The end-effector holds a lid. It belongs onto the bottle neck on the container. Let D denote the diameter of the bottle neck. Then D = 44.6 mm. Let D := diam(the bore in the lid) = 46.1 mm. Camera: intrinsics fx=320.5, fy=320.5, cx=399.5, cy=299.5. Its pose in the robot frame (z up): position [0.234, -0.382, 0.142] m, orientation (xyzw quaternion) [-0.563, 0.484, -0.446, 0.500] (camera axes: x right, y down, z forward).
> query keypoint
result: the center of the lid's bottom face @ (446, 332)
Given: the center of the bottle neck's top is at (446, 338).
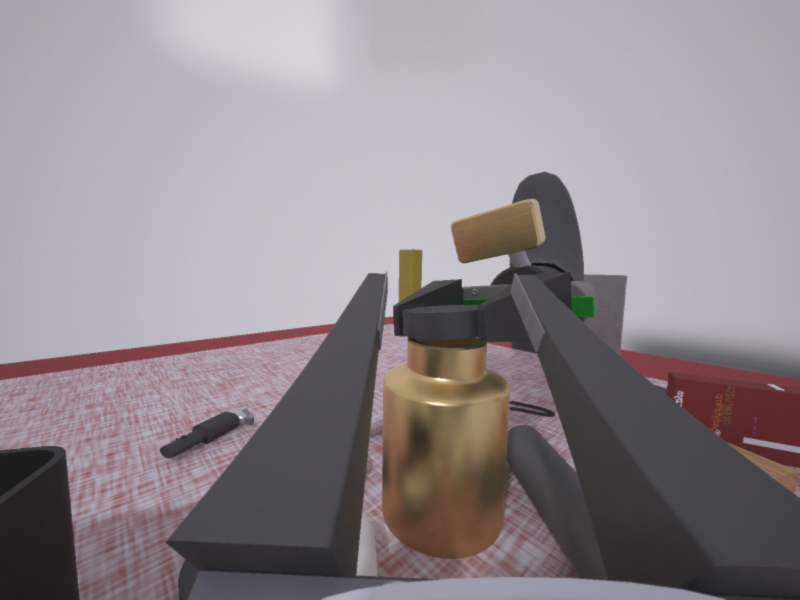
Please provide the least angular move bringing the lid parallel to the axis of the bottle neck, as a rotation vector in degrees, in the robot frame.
[5, -3, 0]

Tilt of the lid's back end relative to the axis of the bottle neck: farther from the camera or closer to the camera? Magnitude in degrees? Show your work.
If it were straight, the lid would be seen about 79° from end-on
It's seen about 81° from end-on
Its back end leans 81 - 79 = 2° farther from the camera, so its leading end points closer to the camera
Answer: 2° farther

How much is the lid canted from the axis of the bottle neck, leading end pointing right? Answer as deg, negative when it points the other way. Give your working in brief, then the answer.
Leading end at (446, 332)
10 mm back along its center line: (445, 314)
If it were straight, that would be at (447, 314)
The difference has a component of 1.5 px left
At about 1.79 px/mm, that's 1.5 / 1.79 = 0.8 mm
Its back end leans asin(0.8 / 10) = 5° that way, so its leading end points right
Answer: 5

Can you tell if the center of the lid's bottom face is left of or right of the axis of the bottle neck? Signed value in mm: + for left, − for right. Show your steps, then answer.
Leading end at (446, 332), bottle neck at (446, 338)
Gap along the axis ≈ 3.7 mm
Pushed straight on, it lands at (446, 338)
Its miss has a component of 0.0 px left
Scale that way ≈ 1.78 px/mm
Offset = 0.0 / 1.78 = 0.0 mm
Answer: 0.0
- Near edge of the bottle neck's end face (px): (446, 347)
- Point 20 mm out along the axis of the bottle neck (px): (447, 303)
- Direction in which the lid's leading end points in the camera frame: [0.06, 1.00, 0.05]
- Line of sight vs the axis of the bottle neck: 78°
